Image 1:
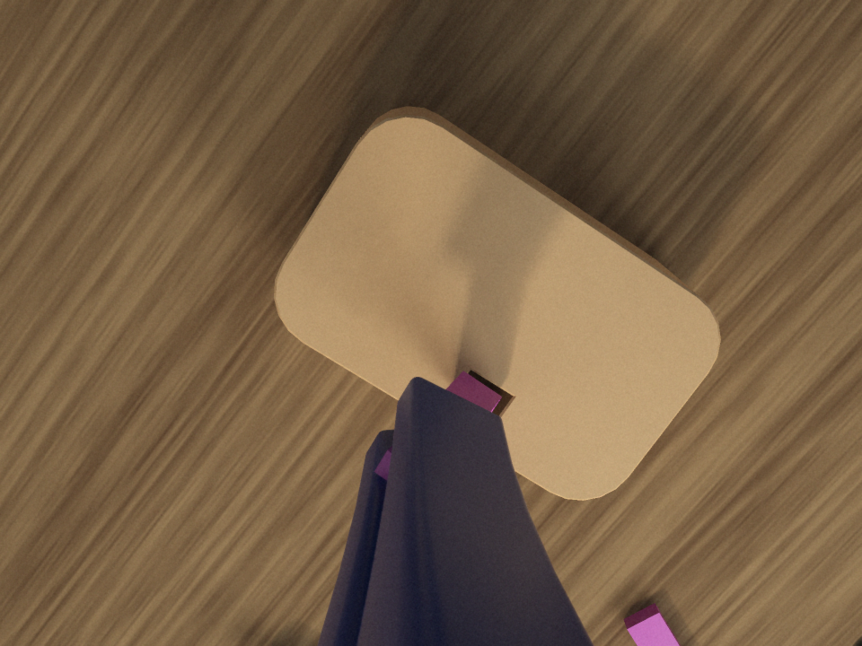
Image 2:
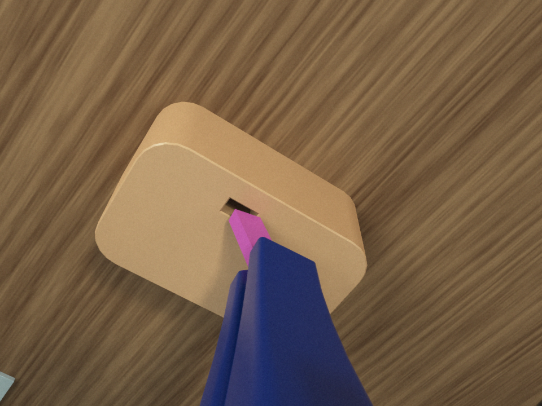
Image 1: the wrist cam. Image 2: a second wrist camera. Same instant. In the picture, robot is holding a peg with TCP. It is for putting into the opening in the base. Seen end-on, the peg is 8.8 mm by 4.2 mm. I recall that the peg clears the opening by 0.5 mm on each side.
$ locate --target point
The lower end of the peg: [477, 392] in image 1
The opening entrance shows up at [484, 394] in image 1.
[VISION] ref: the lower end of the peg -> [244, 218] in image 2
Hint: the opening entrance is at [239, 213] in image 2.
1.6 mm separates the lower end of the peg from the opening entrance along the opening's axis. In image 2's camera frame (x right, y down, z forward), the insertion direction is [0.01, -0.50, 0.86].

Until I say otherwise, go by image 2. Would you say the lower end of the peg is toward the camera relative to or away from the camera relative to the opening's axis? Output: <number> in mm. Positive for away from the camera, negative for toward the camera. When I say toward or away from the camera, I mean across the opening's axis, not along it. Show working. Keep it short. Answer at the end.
Image 2: tip at [244, 218], opening at [239, 213]
Image 1: tip at [477, 392], opening at [484, 394]
Let g be the gap along the axis, d the offset away from image 2's camera, and s the offset to the right in image 2
s ≈ 1.7 mm
In image 2 it looks 1.6 mm out along the axis: 0.52 g + 0.85 d - 0.01 s = 1.6
In image 1 it looks -0.7 mm out along the axis: 0.35 g - 0.89 d - 0.29 s = -0.7
Solving: g = 1.7 mm, d = 0.9 mm
So: 0.9

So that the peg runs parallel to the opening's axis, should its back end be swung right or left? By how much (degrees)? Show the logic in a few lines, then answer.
Tip at [244, 218]
10 mm back along its center line: [253, 237]
If it were straight, that would be at [242, 237]
The difference has a component of 10.6 px right
At about 3.52 px/mm, that's 10.6 / 3.52 = 3.0 mm
Its back end leans asin(3.0 / 10) = 17° that way, so its tip points left
So: Left, 17°

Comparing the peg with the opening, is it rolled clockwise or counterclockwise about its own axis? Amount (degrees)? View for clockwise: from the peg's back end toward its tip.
Counterclockwise, 3°

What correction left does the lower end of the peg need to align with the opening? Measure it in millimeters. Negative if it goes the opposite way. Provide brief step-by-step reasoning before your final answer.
Tip at [244, 218], opening at [239, 213]
Gap along the axis ≈ 1.6 mm
Pushed straight in, it lands at [244, 216]
Its miss has a component of 5.6 px right
Scale that way ≈ 3.33 px/mm
Offset = 5.6 / 3.33 = 1.7 mm
So: 1.7
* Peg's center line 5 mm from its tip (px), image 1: [470, 400]
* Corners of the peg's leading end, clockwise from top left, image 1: [463, 370], [501, 396], [490, 413], [452, 388]
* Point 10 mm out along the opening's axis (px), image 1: [488, 413]
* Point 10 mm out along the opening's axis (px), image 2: [237, 231]
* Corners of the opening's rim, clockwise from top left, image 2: [229, 198], [258, 214], [248, 226], [220, 211]
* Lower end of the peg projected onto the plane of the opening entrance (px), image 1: [476, 389]

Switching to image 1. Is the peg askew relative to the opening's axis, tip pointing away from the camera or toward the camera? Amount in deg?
Away, 6°

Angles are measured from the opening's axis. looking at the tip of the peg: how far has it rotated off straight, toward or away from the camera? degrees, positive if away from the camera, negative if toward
+6°
